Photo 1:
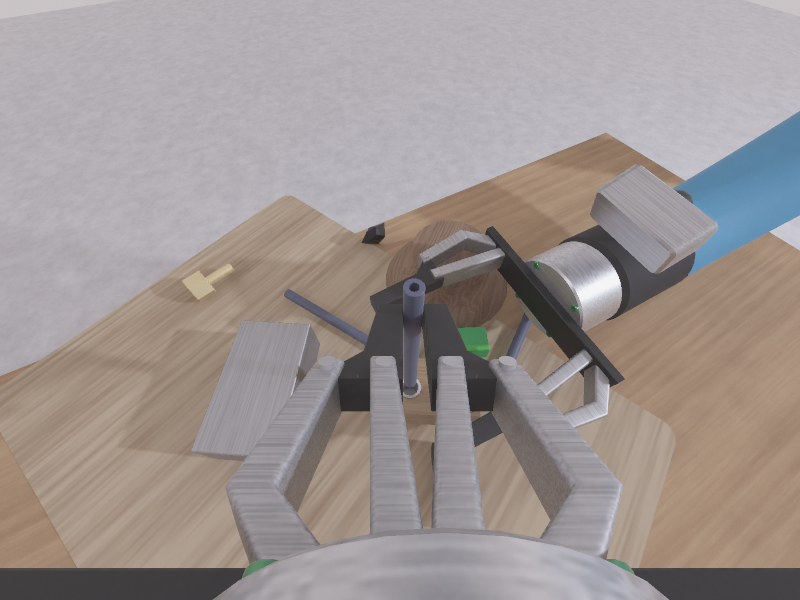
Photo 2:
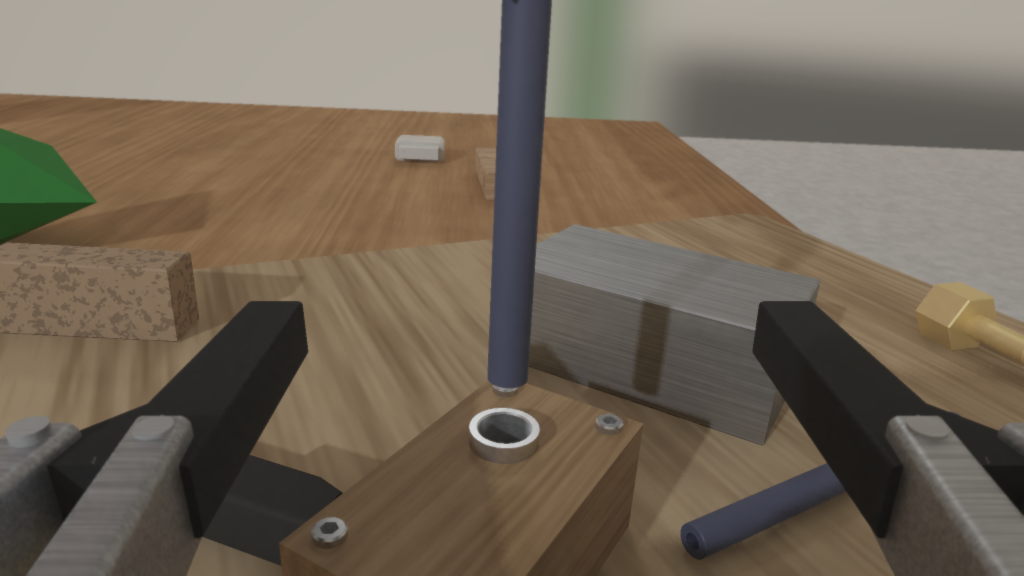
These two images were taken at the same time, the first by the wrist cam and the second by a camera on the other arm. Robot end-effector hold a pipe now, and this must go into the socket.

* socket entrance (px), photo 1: (410, 386)
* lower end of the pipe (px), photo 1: (410, 381)
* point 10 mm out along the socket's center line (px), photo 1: (410, 381)
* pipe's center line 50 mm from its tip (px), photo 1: (411, 345)
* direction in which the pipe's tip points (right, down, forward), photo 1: [0.00, 0.54, 0.84]
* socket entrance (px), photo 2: (504, 427)
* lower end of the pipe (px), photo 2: (507, 377)
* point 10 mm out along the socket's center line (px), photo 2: (506, 382)
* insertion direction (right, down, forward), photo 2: [-0.05, 0.92, 0.39]
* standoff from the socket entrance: 11.0 mm
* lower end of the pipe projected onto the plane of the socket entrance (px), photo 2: (504, 426)
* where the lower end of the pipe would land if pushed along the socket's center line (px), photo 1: (409, 386)

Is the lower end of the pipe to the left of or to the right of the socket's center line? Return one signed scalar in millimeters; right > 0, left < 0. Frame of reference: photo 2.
+0.1

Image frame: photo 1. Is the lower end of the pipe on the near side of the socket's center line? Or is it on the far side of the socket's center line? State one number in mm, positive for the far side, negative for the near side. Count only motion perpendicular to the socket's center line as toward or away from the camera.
0.0
